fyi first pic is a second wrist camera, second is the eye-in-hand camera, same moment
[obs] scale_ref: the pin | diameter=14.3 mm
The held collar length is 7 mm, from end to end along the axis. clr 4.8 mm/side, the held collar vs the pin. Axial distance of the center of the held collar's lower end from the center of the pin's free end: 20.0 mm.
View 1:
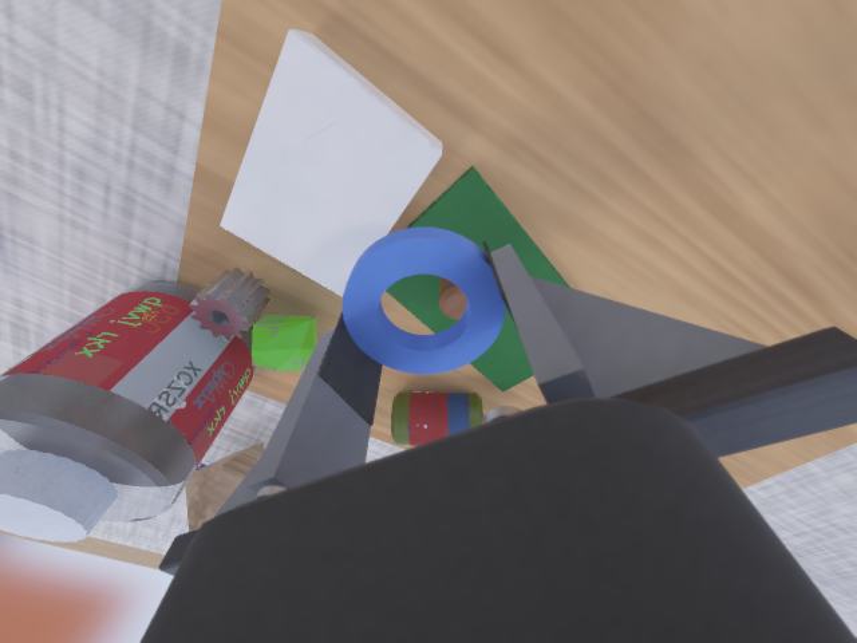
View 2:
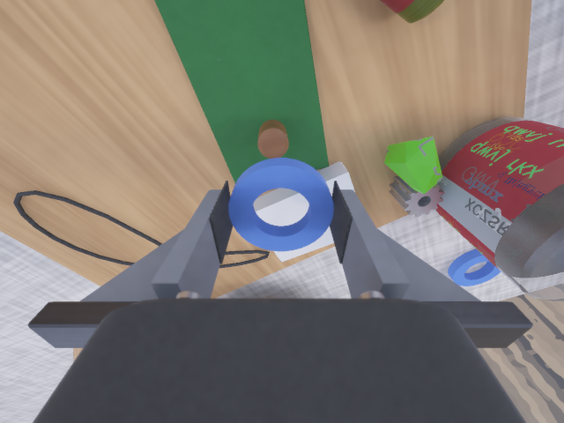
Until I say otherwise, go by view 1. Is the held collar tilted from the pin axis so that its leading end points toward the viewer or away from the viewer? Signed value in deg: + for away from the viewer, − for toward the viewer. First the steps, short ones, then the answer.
If it were straight, the held collar would be seen about 33° from end-on
It's seen about 32° from end-on
Its rear end leans 33 - 32 = 1° toward the viewer, so its leading end points away from the viewer
So: 1
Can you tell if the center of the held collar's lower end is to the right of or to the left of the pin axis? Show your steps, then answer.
Leading end at (424, 300), pin at (459, 306)
Gap along the axis ≈ 20.0 mm
Pushed straight on, it lands at (427, 266)
Its miss has a component of 32.4 px to the left
Scale that way ≈ 2.98 px/mm
Offset = 32.4 / 2.98 = 10.9 mm
So: Left
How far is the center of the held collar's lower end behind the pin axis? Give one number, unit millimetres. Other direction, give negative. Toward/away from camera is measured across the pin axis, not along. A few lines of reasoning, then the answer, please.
View 1: leading end at (424, 300), pin at (459, 306)
View 2: leading end at (281, 204), pin at (273, 145)
Let g be the gap along the axis, d the offset away from view 1's camera, and s the offset to the right in view 1
s ≈ -10.9 mm
In view 1 it looks -2.1 mm out along the axis: 0.56 g + 0.82 d + 0.07 s = -2.1
In view 2 it looks 24.1 mm out along the axis: 0.32 g - 0.82 d - 0.47 s = 24.1
Solving: g = 20.0 mm, d = -15.3 mm
So: -15.3
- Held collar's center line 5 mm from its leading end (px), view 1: (424, 310)
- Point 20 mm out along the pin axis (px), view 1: (461, 343)
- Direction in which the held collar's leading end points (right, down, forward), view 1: [0.00, -0.58, 0.82]
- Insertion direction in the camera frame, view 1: [0.04, -0.60, 0.80]
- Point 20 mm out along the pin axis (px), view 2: (274, 163)
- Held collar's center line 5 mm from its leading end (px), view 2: (281, 210)
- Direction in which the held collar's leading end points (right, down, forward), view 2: [0.00, -0.58, 0.82]
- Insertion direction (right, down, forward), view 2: [-0.05, -0.58, 0.82]
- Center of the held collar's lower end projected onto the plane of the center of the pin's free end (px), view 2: (279, 182)
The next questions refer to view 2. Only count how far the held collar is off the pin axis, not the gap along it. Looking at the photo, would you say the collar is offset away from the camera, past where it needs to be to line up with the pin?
Yes
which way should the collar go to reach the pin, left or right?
left
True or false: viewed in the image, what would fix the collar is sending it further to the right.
False
